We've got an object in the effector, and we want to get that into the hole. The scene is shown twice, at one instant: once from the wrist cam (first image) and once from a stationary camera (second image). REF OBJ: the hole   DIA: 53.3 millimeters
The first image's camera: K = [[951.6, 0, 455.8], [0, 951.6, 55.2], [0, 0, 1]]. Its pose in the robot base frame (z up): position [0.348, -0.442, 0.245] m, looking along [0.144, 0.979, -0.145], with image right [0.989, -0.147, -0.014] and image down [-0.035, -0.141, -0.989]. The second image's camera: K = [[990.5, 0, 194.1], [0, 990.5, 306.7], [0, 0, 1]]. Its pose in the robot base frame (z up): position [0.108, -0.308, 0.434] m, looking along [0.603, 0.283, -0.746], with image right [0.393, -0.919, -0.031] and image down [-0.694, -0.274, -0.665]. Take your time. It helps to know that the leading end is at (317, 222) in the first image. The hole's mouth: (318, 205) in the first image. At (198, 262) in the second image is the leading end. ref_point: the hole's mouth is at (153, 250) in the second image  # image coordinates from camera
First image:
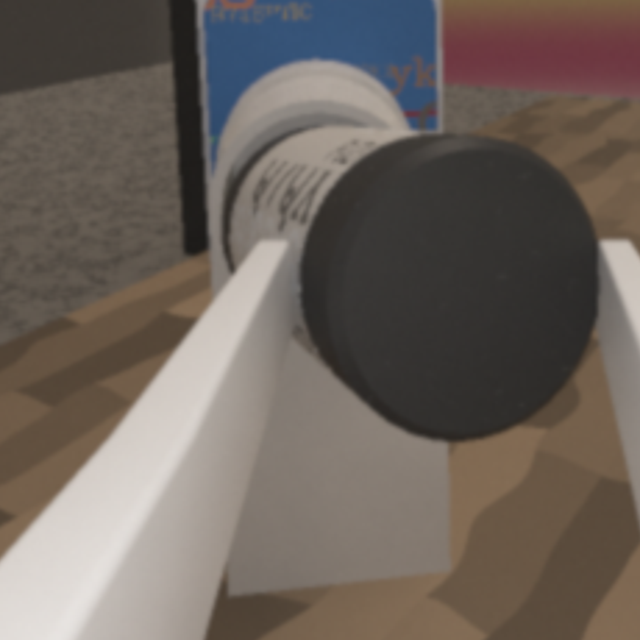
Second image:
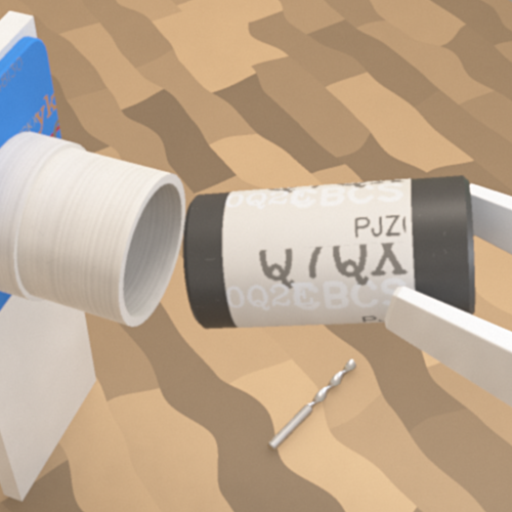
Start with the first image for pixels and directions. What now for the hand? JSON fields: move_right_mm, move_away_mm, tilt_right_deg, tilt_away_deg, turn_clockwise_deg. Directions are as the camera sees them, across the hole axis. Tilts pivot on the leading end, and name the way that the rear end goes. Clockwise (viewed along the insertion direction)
{"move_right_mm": 0.3, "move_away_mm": 1.2, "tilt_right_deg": -15, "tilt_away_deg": 11, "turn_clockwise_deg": 0}
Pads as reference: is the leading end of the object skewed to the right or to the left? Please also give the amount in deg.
24.2° left
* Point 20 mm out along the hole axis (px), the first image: (318, 228)
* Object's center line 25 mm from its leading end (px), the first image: (345, 234)
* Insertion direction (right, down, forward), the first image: [-0.15, -0.14, 0.98]
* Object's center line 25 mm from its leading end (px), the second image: (263, 258)
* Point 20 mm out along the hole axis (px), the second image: (201, 264)
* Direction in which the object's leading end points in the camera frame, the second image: [-0.97, 0.04, 0.24]
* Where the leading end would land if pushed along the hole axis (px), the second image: (153, 249)
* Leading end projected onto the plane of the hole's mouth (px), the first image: (317, 201)
